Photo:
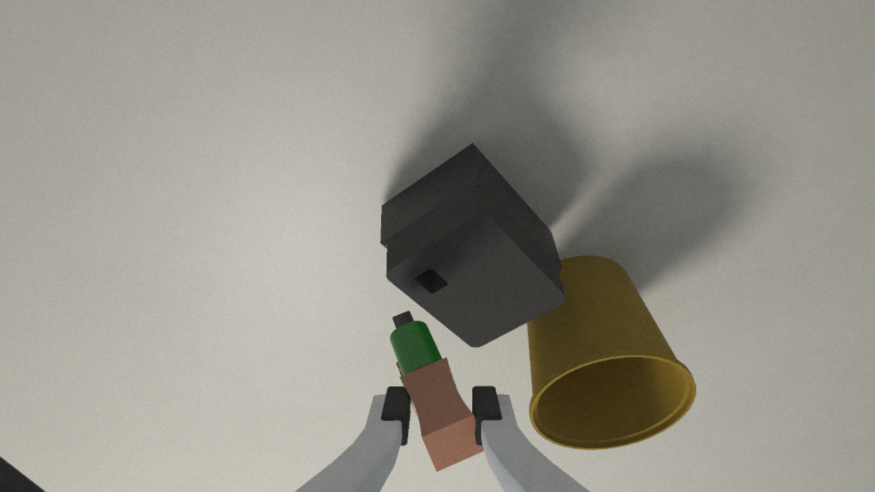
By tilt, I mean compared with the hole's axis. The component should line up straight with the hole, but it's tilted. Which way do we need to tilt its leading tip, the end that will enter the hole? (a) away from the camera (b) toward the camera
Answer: b

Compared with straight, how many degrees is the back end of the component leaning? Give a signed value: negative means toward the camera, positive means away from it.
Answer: -5°

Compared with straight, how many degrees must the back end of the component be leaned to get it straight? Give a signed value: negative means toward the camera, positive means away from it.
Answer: +5°

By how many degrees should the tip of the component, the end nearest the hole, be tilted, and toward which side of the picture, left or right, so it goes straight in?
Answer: 16° to the right

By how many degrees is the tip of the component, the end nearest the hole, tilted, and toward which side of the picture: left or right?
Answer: 16° to the left

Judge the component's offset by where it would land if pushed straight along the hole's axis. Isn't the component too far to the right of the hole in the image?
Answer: No

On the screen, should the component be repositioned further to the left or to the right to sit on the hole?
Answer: It should be repositioned further to the right.

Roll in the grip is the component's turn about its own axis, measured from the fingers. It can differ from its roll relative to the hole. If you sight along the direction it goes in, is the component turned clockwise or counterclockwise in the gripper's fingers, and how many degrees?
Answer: Counterclockwise, 13 degrees

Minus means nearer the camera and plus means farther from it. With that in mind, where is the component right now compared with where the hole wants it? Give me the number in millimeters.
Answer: +7 mm

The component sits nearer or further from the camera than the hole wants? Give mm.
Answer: Further, 7 mm.

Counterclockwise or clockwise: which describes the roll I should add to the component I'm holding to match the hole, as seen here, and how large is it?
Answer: Counterclockwise, 26°.
